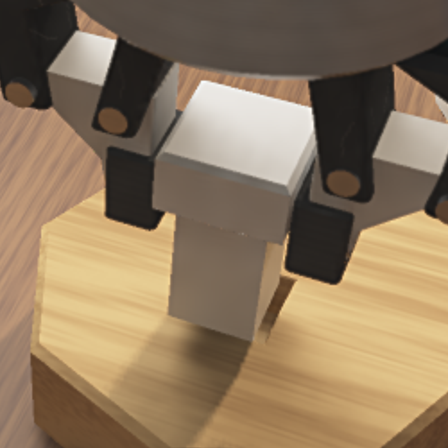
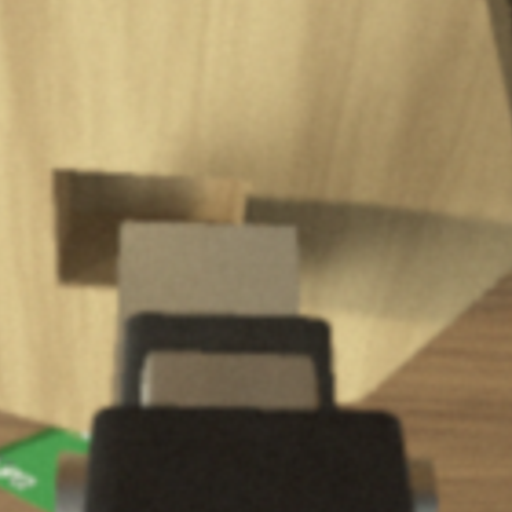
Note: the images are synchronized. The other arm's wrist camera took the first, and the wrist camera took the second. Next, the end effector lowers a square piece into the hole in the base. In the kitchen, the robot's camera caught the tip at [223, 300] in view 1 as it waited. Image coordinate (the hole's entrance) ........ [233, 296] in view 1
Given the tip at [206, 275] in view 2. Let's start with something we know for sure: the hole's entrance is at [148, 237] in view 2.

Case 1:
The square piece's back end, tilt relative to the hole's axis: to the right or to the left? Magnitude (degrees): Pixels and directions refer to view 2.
1.6° right

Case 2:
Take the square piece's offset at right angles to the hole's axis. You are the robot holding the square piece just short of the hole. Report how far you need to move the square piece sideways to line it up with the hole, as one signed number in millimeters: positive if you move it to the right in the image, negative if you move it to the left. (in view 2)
-5 mm

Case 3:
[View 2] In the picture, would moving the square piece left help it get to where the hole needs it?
Yes

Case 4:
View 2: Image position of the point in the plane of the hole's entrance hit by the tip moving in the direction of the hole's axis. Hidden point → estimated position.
[207, 241]

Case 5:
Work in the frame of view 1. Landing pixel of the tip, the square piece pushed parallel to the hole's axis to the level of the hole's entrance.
[222, 317]

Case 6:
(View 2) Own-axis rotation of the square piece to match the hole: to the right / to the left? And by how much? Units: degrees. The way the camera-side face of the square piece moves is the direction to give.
1.9° right

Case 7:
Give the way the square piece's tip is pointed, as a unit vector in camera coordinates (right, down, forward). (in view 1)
[0.01, 0.71, 0.70]

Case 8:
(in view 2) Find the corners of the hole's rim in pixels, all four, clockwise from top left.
[54, 170], [249, 183], [232, 297], [59, 285]

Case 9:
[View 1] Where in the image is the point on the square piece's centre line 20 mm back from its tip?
[234, 212]

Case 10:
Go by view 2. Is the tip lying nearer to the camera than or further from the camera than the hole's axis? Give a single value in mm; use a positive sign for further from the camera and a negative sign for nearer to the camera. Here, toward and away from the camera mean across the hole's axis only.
0

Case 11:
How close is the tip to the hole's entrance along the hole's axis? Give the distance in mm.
4 mm

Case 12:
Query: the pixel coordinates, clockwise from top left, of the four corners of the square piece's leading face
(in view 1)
[198, 262], [275, 285], [250, 341], [170, 316]

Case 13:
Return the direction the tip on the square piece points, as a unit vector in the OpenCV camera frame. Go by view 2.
[0.00, -0.80, 0.61]

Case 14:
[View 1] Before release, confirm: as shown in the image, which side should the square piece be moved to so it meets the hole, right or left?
Right

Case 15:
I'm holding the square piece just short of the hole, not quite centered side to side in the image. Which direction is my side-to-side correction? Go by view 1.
Rightward.
